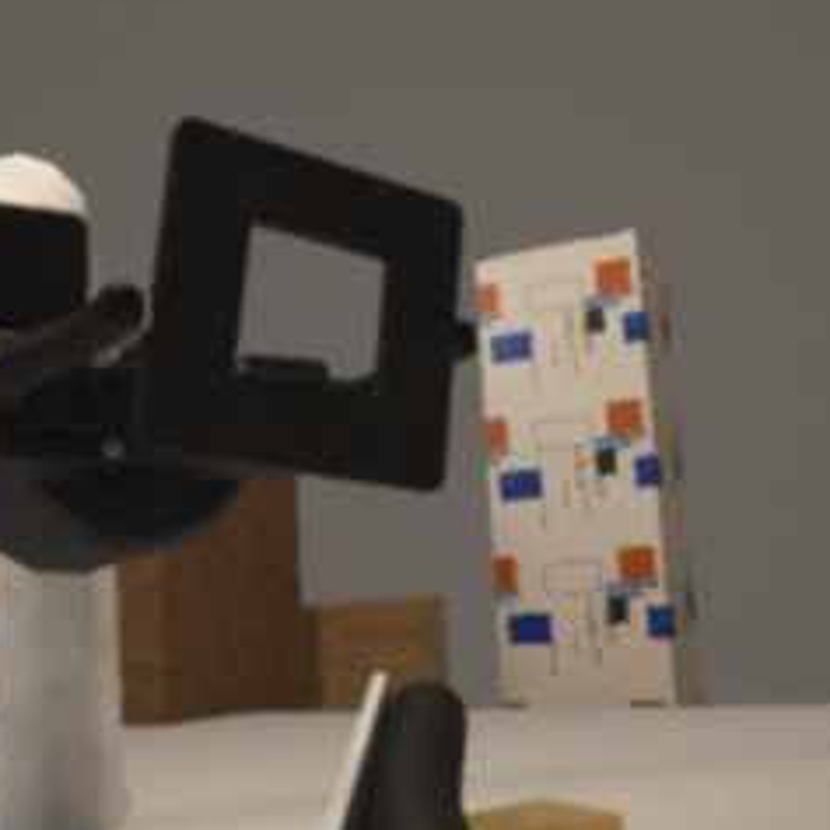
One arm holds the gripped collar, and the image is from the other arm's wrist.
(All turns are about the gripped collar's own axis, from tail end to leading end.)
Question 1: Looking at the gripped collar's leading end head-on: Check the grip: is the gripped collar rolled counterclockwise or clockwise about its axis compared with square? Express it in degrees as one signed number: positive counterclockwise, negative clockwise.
-8
